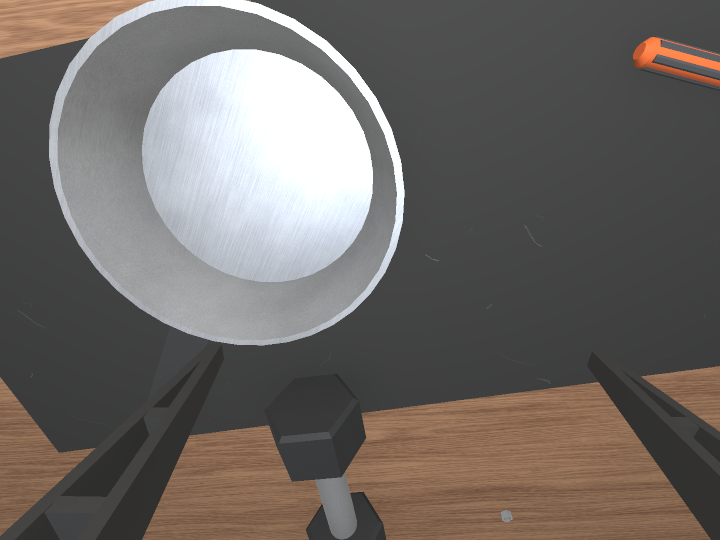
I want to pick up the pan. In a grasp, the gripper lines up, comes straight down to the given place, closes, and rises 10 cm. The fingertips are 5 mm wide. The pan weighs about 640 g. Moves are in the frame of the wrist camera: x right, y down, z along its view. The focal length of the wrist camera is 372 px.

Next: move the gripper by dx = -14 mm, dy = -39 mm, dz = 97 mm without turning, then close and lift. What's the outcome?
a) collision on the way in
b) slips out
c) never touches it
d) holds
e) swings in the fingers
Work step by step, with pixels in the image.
Open fingertips: (262, 242) and (455, 245)
Their height above the table: 34 mm
Way in: clear.
The fingers overlap it by 21 mm from their tips.
Width at the pads: 11 mm
Once gripped, the pads press on it about 25° from head-on.
Weight: about 640 g
Center of mass: (249, 196), 78 mm horizontally from the middle of where it's gripped
That's more twist than the pads can resist.
Answer: e

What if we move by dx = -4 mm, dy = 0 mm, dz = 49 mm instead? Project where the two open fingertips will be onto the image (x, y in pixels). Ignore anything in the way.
(256, 326) and (508, 330)

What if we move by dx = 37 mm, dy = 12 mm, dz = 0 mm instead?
(349, 393) and (716, 400)
